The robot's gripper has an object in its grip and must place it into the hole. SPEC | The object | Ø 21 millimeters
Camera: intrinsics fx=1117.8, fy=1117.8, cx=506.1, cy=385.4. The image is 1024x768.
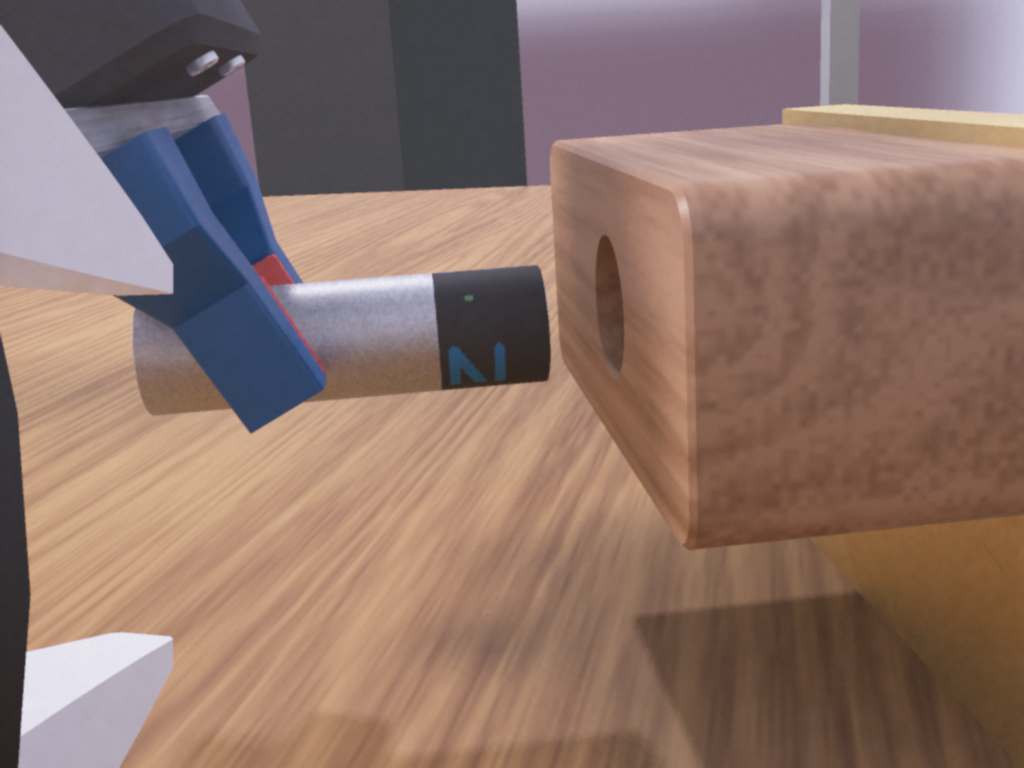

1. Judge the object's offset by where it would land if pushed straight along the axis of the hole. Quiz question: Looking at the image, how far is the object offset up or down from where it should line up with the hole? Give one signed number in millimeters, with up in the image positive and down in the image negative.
-1.8 mm
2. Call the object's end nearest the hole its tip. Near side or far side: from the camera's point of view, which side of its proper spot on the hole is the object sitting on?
Far side
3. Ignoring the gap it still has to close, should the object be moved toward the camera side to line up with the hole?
Yes
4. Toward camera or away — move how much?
21.9 mm toward the camera.
